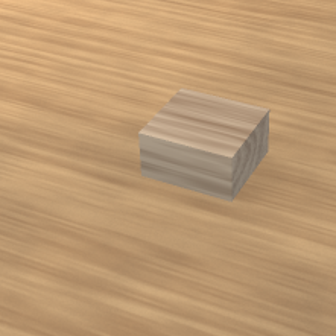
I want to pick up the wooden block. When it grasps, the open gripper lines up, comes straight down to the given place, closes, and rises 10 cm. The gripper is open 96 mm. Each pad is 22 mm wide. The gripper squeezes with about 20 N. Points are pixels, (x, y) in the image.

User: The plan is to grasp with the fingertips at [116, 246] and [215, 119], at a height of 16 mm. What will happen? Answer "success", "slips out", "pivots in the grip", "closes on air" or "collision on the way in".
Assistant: collision on the way in
